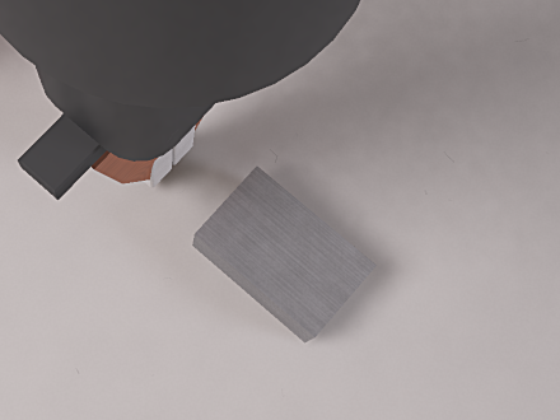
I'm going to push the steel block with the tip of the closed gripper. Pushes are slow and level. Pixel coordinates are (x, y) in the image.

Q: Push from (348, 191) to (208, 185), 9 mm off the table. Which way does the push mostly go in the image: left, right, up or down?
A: left

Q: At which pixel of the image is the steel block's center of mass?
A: (281, 255)

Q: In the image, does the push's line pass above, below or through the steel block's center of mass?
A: Above it

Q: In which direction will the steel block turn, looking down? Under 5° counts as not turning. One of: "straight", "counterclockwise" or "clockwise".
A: counterclockwise
